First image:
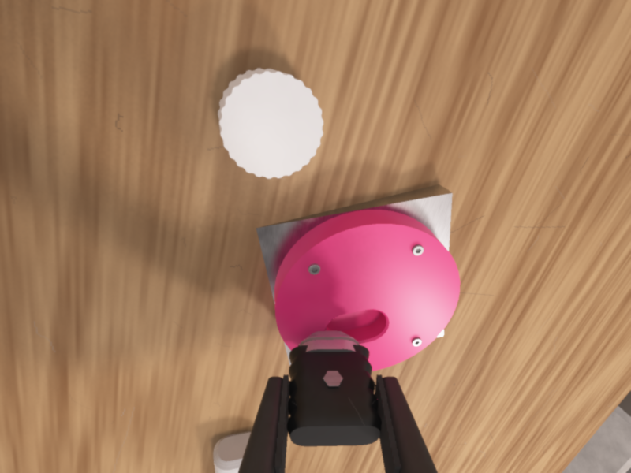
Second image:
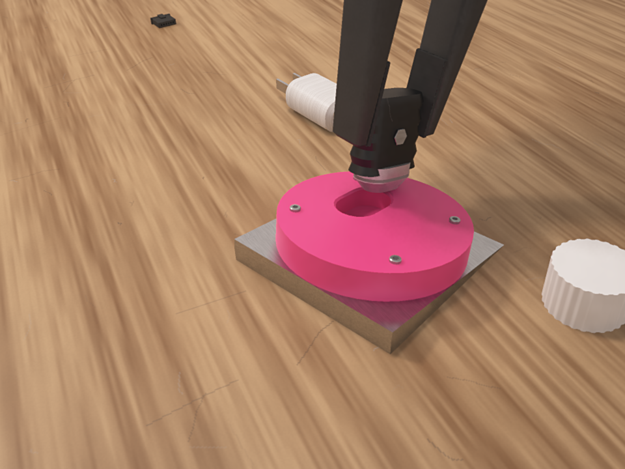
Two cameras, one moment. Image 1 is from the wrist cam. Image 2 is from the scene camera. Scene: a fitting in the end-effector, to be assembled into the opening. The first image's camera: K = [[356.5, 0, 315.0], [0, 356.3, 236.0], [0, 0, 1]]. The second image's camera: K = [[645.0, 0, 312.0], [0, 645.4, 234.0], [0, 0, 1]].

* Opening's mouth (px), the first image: (357, 328)
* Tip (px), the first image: (328, 339)
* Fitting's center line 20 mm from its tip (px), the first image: (331, 378)
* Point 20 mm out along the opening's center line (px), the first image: (368, 362)
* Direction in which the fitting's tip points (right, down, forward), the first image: [-0.03, -0.57, 0.82]
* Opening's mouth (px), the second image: (364, 201)
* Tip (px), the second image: (380, 187)
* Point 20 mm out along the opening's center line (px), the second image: (368, 159)
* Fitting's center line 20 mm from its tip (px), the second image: (384, 144)
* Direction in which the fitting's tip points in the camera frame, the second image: [-0.06, 0.91, 0.40]
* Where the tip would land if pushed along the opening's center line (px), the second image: (379, 189)
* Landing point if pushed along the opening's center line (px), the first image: (327, 337)

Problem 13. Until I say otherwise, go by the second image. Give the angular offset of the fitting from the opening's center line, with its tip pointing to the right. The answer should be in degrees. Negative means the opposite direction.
1

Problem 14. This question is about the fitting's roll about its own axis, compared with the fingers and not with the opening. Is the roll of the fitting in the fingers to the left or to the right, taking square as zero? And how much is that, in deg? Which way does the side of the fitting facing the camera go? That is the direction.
1° left

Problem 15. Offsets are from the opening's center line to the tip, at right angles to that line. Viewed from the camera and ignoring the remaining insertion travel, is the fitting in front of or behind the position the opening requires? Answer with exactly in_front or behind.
behind

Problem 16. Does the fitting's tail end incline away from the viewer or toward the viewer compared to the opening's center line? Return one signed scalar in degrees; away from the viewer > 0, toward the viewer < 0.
8

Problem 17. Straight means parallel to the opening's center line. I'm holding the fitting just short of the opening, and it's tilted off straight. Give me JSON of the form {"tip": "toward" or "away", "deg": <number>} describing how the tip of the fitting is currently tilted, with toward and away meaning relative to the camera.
{"tip": "toward", "deg": 8}

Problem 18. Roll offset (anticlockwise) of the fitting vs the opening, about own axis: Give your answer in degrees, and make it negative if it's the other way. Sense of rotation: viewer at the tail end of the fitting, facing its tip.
-9

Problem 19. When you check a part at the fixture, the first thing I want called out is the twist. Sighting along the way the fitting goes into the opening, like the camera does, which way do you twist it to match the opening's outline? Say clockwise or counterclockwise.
counterclockwise

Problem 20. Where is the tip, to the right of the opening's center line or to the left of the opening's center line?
Right
